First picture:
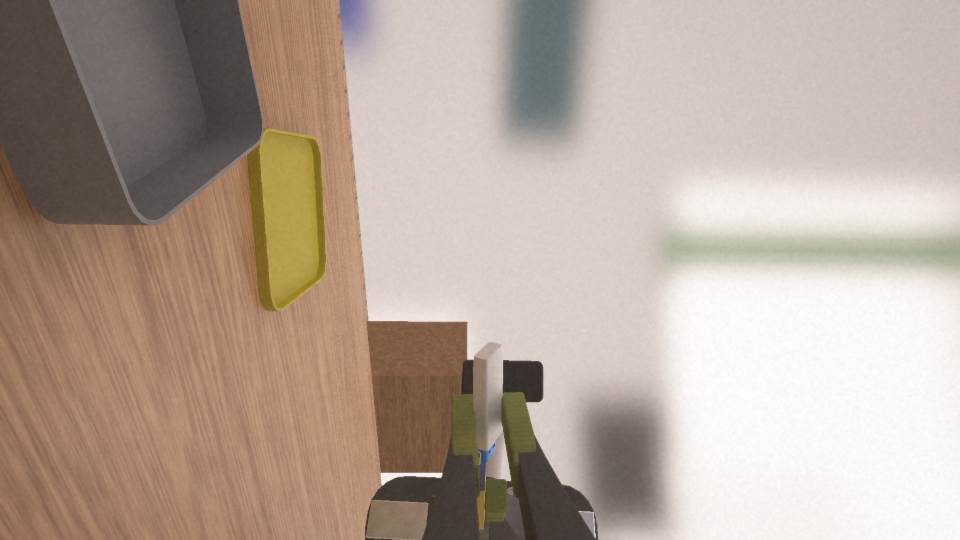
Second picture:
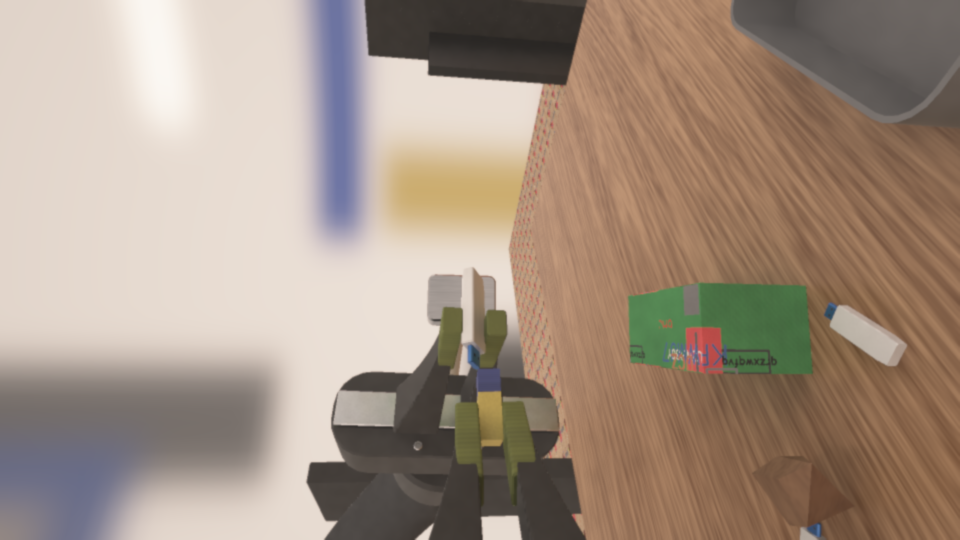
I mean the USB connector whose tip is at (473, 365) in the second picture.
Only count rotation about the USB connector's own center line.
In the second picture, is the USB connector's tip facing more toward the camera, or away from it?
toward

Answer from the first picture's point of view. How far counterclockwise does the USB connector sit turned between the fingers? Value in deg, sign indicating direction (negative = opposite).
-30.5
